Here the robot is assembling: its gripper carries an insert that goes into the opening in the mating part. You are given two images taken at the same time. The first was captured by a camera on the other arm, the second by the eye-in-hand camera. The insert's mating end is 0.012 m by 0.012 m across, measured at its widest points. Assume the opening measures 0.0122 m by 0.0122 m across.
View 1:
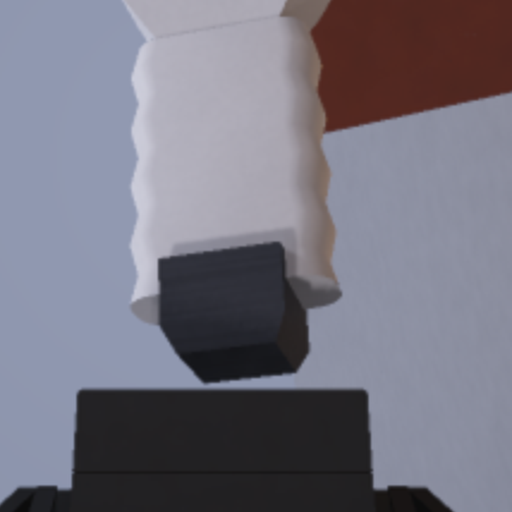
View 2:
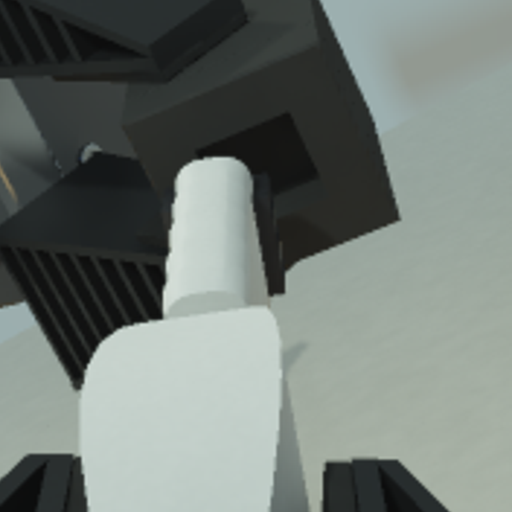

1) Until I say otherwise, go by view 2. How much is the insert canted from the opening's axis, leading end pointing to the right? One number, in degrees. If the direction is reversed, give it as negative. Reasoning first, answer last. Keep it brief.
Leading end at (225, 218)
50 mm back along its center line: (217, 470)
If it were straight, that would be at (226, 485)
The difference has a component of 9.1 px to the left
At about 12.01 px/mm, that's 9.1 / 12.01 = 0.8 mm
Its back end leans asin(0.8 / 50) = 1° that way, so its leading end points to the right
Answer: 1

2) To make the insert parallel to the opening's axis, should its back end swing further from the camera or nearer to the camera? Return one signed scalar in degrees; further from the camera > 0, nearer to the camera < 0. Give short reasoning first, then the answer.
If it were straight, the insert would be seen about 26° from end-on
It's seen about 25° from end-on
Its back end leans 26 - 25 = 1° nearer to the camera, so its leading end points further from the camera
Answer: 1

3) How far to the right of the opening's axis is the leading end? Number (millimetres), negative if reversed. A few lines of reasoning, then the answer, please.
Leading end at (225, 218), opening at (262, 174)
Gap along the axis ≈ 4.6 mm
Pushed straight in, it lands at (225, 201)
Its miss has a component of 38.2 px to the left
Scale that way ≈ 8.35 px/mm
Offset = 38.2 / 8.35 = 4.6 mm
Answer: -4.6

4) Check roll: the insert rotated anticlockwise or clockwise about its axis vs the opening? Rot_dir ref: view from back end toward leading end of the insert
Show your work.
Across its leading end, its midline runs from (185, 224) to (265, 212)
Matched to the opening, that would run from (188, 233) to (262, 203)
So it's rolled about 15° clockwise
Answer: clockwise

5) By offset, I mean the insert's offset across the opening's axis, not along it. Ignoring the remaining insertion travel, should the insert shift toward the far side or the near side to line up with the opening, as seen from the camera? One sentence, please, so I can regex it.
It should shift toward the near side.

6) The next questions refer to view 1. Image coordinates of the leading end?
(238, 363)

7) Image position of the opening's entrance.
(222, 427)

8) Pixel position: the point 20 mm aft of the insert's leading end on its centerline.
(230, 178)

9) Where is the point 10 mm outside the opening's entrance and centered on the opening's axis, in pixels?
(222, 330)

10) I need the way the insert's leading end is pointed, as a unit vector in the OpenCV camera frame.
[0.03, 0.87, -0.48]

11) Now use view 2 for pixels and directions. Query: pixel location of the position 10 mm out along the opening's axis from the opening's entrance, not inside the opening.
(265, 211)

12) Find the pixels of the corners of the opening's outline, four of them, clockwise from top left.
(194, 150), (289, 111), (329, 197), (237, 234)

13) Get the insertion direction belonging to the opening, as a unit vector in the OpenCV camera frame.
[0.00, -0.34, 0.94]

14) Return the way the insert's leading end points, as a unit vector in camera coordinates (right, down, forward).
[0.02, -0.32, 0.95]

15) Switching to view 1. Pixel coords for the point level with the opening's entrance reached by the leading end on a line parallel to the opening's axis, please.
(238, 411)
